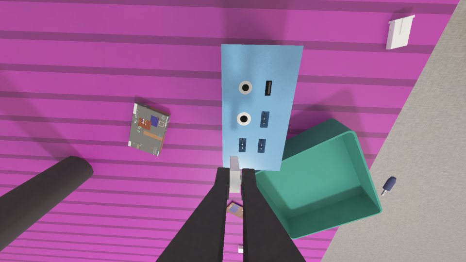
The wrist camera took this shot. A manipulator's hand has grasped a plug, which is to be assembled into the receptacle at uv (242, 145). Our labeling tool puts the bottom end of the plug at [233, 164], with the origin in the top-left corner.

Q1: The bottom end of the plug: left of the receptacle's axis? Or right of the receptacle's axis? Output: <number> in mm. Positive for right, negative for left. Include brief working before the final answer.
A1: Tip at [233, 164], receptacle at [242, 145]
Gap along the axis ≈ 24.0 mm
Pushed straight in, it lands at [234, 149]
Its miss has a component of 7.8 px left
Scale that way ≈ 1.02 px/mm
Offset = 7.8 / 1.02 = 7.6 mm
Answer: -7.6
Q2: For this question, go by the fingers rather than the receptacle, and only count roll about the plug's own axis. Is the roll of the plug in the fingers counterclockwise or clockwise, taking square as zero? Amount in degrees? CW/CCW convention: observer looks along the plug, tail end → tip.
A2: 0°
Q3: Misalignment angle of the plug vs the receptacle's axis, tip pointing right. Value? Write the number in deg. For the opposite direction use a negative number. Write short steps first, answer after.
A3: Tip at [233, 164]
20 mm back along its center line: [234, 177]
If it were straight, that would be at [232, 181]
The difference has a component of 1.8 px right
At about 1.36 px/mm, that's 1.8 / 1.36 = 1.3 mm
Its tail end leans asin(1.3 / 20) = 4° that way, so its tip points left
Answer: -4
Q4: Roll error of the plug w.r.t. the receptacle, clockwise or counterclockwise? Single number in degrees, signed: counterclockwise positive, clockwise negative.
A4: 0
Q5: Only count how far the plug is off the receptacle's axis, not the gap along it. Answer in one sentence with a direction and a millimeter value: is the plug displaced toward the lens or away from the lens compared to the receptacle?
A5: It is displaced 4.9 mm away from the lens.
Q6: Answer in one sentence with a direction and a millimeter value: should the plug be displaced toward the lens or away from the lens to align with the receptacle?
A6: It should be displaced 4.9 mm toward the lens.
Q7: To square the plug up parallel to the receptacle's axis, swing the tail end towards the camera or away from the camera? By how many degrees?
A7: Away, 12°
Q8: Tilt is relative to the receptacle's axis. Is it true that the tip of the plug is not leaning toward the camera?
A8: Yes
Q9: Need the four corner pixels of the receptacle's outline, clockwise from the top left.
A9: [239, 138], [246, 138], [245, 152], [238, 151]
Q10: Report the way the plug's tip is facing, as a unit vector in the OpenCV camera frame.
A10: [-0.03, -0.25, 0.97]
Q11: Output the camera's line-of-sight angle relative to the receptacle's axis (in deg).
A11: 31°
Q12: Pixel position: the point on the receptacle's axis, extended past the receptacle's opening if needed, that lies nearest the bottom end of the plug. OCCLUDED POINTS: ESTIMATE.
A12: [242, 160]
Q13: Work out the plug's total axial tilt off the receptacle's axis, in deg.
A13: 12°
